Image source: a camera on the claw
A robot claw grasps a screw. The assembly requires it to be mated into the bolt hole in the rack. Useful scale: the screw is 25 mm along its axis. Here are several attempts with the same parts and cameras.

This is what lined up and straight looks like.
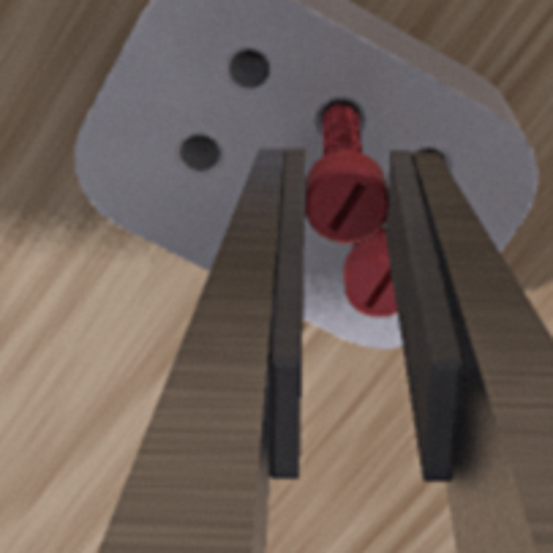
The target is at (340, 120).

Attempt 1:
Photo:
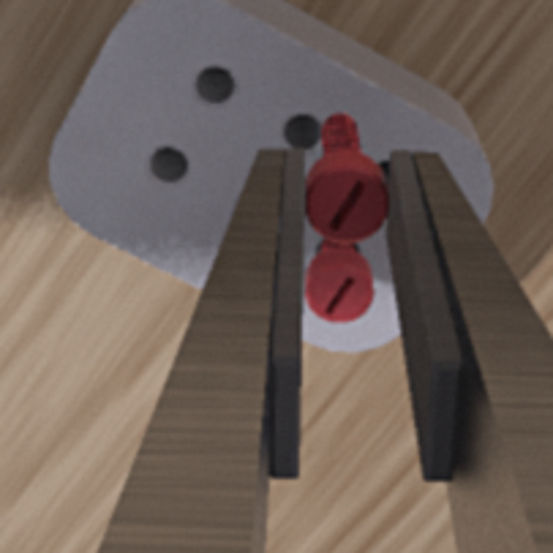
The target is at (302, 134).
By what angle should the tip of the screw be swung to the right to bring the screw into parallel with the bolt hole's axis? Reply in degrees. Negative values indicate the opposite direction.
0
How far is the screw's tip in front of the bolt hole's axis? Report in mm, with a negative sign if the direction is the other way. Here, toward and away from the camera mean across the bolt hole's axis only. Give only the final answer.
2.5
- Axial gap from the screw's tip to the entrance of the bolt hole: 4.6 mm

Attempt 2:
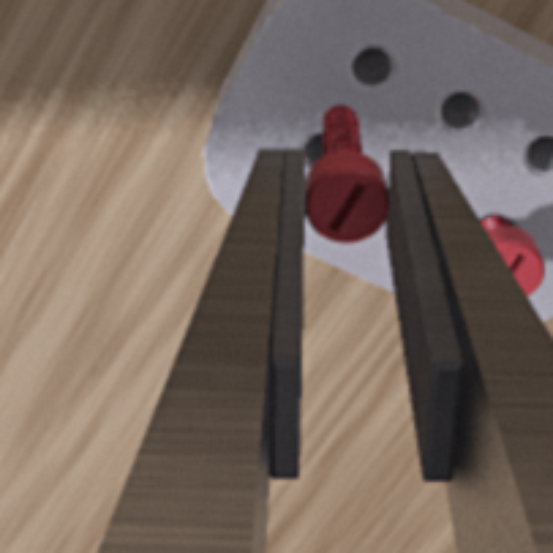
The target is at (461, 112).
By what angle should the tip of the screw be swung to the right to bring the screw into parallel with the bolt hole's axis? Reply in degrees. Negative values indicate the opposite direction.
0
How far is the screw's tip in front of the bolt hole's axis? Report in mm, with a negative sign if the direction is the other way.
4.7
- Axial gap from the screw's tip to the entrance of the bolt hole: 4.1 mm

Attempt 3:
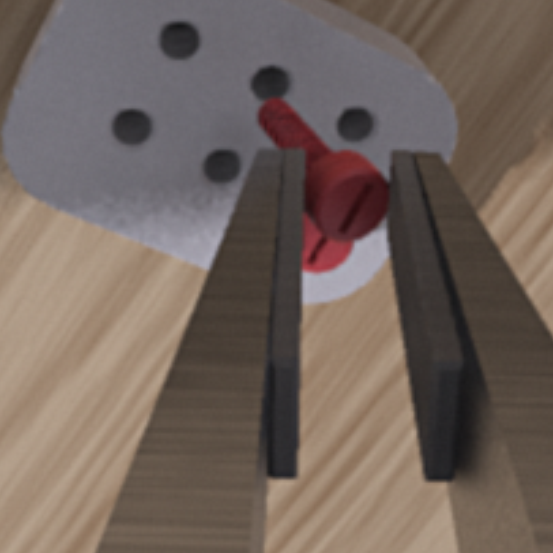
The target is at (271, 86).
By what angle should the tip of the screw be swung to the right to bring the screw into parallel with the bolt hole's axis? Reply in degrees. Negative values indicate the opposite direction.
12
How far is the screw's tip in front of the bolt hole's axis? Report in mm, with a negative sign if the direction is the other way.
-1.3
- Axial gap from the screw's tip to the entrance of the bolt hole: 6.3 mm

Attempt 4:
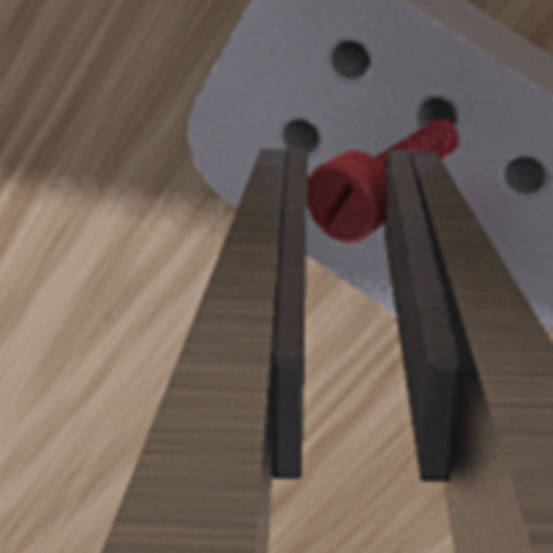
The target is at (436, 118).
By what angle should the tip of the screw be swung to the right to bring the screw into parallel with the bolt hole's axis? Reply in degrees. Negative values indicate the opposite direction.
-18
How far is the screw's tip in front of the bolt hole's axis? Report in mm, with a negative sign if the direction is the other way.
-0.4
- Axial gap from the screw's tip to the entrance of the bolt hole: 3.7 mm

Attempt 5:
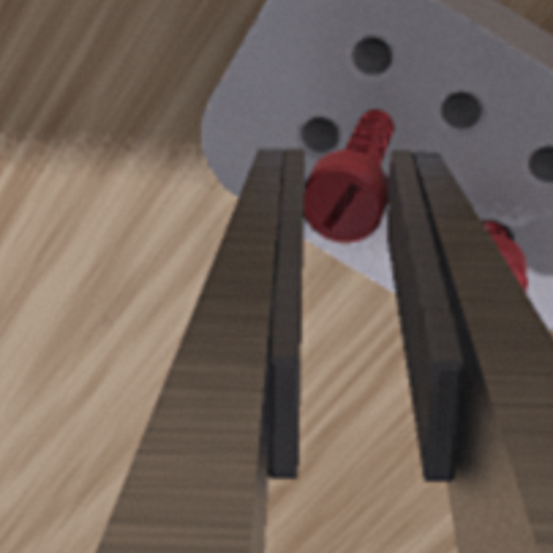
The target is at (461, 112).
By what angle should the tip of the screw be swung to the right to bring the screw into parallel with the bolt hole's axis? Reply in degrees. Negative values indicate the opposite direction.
-3
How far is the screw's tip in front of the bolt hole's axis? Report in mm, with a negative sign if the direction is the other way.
-2.8
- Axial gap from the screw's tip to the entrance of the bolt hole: 2.2 mm

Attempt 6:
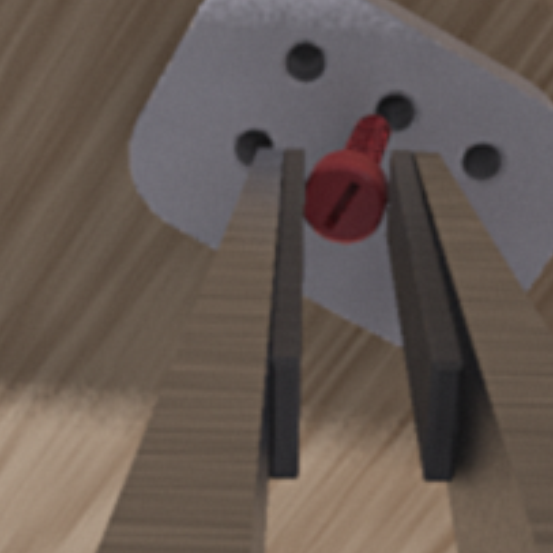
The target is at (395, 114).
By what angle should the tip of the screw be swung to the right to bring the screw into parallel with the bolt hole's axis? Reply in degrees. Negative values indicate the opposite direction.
-12
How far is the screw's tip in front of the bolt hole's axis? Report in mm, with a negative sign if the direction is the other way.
-1.0
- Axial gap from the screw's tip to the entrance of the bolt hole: 1.5 mm

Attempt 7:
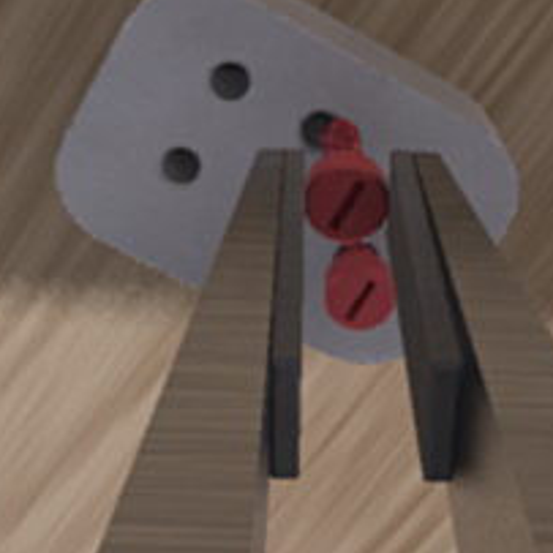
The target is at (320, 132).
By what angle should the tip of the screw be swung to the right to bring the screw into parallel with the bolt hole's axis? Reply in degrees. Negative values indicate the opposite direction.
0
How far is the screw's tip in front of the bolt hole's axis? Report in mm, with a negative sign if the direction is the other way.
-0.4
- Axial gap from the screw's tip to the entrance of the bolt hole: 0.3 mm
